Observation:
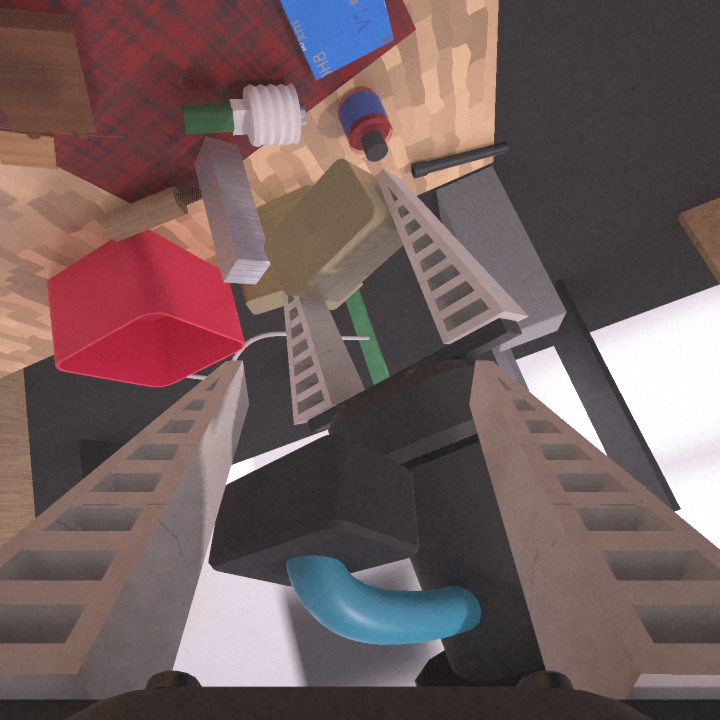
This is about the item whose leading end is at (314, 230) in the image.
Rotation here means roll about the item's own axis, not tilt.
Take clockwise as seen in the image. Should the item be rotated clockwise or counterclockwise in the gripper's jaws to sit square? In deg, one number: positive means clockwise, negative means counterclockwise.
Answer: +7
